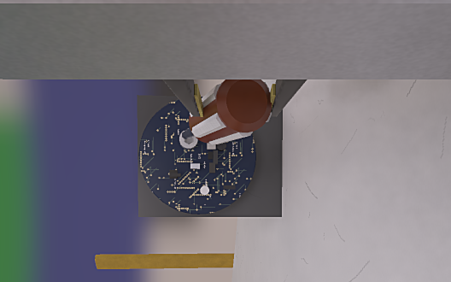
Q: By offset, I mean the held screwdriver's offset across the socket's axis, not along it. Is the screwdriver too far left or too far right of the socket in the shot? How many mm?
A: Left, 1.9 mm

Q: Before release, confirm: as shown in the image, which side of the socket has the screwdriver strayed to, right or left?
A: Left

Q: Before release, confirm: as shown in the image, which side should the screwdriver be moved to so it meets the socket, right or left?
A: Right

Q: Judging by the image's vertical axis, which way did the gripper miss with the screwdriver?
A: Down

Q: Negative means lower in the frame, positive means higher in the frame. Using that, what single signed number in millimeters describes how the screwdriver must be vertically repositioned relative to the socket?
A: +1.7 mm

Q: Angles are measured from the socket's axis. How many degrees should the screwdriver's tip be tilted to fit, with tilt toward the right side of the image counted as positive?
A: 10°

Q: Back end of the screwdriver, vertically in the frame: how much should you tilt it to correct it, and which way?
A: 5°, up
